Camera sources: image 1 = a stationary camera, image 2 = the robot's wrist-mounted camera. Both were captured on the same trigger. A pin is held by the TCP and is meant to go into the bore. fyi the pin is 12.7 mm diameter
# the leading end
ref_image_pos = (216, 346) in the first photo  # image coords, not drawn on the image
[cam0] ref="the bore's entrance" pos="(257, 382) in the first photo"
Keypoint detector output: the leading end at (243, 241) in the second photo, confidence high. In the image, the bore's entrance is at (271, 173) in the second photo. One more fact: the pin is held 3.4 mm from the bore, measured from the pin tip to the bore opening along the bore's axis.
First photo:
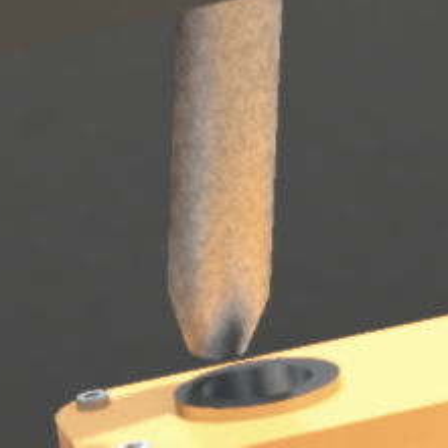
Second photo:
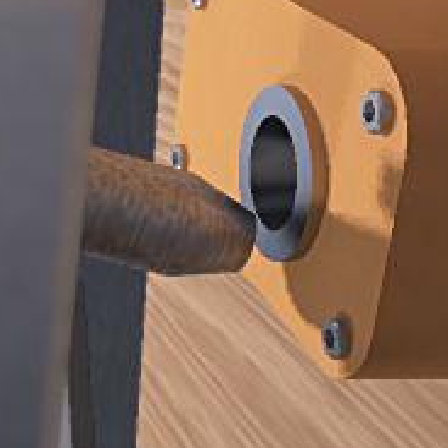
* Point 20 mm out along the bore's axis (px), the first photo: (232, 225)
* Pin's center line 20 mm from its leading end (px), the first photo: (222, 199)
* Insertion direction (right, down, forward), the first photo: [0.15, 0.98, 0.14]
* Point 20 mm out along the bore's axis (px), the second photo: (103, 173)
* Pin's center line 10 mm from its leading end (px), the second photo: (160, 219)
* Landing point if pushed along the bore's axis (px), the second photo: (272, 241)
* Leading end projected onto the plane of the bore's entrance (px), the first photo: (220, 372)

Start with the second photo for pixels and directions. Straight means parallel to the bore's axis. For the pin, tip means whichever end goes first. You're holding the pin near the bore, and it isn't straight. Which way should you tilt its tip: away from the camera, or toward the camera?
away

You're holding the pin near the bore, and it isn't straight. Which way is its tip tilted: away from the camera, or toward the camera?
toward

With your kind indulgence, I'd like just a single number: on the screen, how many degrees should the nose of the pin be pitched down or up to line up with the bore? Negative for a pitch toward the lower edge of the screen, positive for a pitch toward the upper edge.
+15°

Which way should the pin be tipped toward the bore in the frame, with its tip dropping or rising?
rising

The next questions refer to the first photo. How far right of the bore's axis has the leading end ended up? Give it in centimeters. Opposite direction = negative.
-0.43
